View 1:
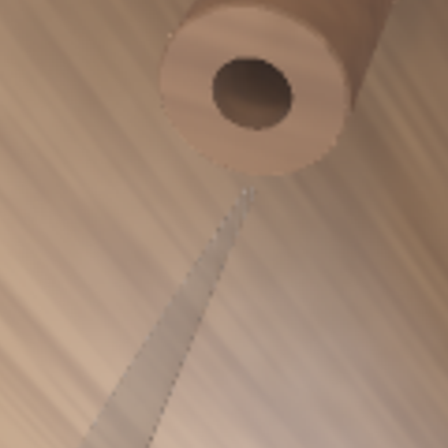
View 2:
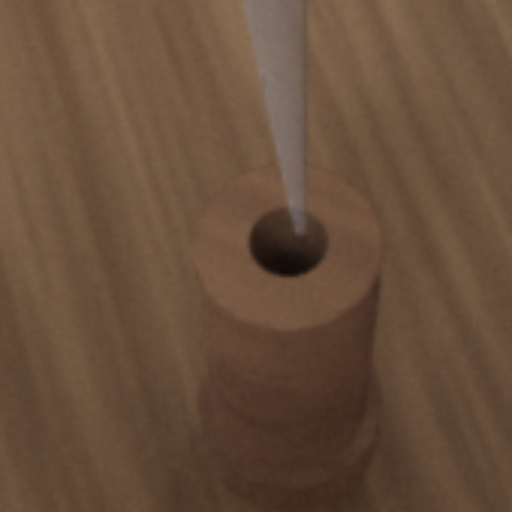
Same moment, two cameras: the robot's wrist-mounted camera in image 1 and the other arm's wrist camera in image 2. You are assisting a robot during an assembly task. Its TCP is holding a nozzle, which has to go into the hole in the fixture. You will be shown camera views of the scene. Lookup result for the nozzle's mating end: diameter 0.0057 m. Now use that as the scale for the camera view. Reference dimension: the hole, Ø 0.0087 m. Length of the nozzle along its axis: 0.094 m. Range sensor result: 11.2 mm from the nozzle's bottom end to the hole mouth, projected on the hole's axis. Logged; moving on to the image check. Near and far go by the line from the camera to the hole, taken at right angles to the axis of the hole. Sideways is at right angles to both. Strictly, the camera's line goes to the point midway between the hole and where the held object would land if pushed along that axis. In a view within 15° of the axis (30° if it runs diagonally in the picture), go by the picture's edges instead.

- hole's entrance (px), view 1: (251, 94)
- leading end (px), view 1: (249, 191)
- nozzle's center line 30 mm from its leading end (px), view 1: (141, 396)
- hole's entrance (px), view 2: (288, 241)
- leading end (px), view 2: (300, 230)
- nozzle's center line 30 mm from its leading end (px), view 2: (280, 46)
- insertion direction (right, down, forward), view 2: [0.00, 0.45, 0.89]
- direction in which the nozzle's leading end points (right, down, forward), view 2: [0.07, 0.46, 0.88]
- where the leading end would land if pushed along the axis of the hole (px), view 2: (300, 282)
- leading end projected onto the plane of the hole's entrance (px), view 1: (276, 133)
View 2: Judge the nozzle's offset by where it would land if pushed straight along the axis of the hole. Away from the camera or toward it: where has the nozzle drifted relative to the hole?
Toward it
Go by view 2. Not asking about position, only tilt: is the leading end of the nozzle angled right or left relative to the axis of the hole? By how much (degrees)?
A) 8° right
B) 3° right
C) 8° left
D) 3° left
B
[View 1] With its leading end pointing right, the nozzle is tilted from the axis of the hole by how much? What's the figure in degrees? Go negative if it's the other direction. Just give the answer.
3
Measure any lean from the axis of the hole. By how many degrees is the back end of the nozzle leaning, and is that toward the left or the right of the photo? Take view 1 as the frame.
3°, toward the left.
